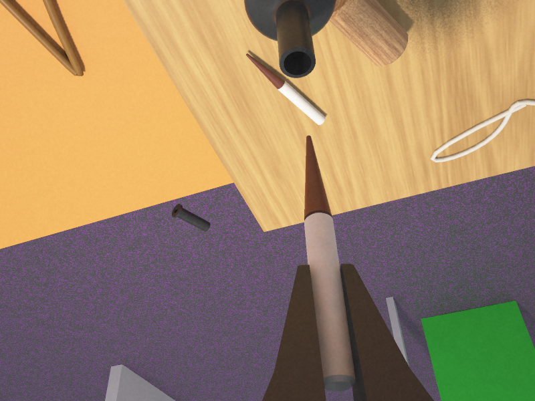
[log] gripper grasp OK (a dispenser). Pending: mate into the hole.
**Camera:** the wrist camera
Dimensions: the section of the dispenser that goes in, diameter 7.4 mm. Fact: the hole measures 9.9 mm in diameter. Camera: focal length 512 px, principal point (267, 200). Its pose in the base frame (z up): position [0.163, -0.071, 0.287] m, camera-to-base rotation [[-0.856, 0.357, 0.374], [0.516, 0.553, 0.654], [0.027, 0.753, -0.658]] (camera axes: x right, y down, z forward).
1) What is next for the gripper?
It's lined up and straight, so slide it straight in.
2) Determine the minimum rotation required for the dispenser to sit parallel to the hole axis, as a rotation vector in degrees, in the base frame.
[0, 0, 0]
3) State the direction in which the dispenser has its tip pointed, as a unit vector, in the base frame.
[0.00, 0.00, -1.00]
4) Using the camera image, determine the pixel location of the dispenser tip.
(308, 137)
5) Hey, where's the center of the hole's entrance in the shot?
(297, 63)
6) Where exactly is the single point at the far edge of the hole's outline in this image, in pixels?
(298, 74)
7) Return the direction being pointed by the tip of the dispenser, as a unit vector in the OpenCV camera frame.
[-0.03, -0.75, 0.66]
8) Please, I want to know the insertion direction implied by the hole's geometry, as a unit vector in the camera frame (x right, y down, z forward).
[-0.03, -0.75, 0.66]
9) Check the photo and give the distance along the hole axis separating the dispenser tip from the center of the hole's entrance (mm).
40.0
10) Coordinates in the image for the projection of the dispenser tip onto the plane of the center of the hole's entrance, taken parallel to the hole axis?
(299, 61)
